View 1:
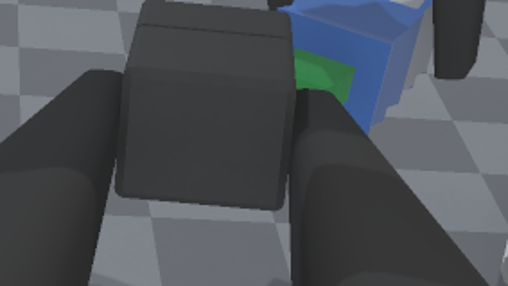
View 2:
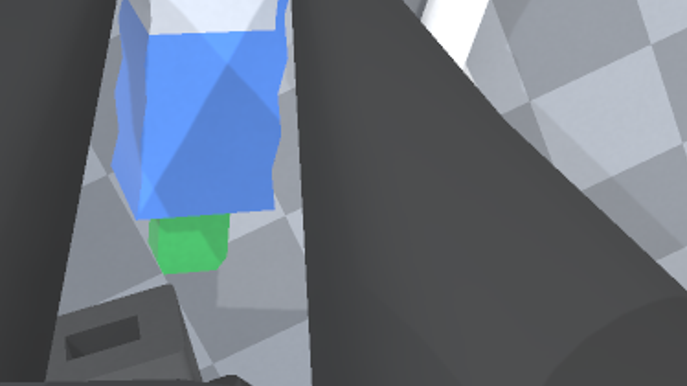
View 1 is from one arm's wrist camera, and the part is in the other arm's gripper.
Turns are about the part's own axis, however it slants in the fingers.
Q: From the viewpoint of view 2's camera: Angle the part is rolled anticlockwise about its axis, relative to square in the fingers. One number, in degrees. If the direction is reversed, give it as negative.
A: +16

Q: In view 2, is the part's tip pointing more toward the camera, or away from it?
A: away

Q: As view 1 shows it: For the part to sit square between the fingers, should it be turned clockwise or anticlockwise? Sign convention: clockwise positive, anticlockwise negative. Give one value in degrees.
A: -16

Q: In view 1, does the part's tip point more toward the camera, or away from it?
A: toward
